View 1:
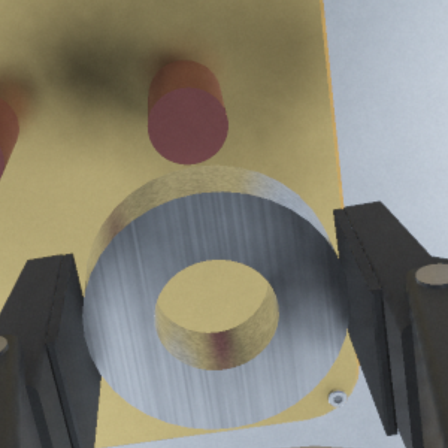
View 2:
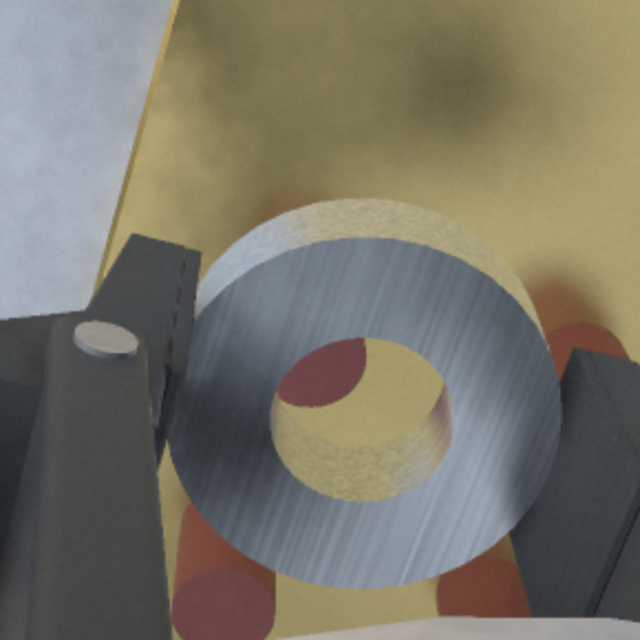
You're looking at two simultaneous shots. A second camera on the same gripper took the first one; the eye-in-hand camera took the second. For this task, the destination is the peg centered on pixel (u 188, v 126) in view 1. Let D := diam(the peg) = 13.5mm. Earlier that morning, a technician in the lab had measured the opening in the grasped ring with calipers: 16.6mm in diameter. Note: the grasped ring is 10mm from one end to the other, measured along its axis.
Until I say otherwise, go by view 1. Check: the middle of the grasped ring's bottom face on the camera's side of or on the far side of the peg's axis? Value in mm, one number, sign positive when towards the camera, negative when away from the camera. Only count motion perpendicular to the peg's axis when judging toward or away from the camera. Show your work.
View 1: leading end at [210, 281], peg at [188, 126]
View 2: leading end at [358, 370], peg at [310, 357]
Let g be the gap along the axis, d the offset away from view 1's camera, and s the offset to the right in view 1
s ≈ 0.7 mm
In view 1 it looks 22.3 mm out along the axis: 0.31 g + 0.95 d - 0.01 s = 22.3
In view 2 it looks 1.5 mm out along the axis: 0.45 g - 0.83 d - 0.34 s = 1.5
Solving: g = 29.4 mm, d = 13.9 mm
Answer: -13.9
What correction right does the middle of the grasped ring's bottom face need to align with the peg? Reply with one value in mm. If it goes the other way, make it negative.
-0.7
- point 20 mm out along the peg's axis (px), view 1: [192, 168]
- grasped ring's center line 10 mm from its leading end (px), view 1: [216, 315]
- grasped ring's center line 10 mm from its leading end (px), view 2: [362, 420]
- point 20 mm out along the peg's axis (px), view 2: [315, 442]
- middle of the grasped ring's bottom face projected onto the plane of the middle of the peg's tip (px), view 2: [344, 254]
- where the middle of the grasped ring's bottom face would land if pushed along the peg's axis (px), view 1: [201, 202]
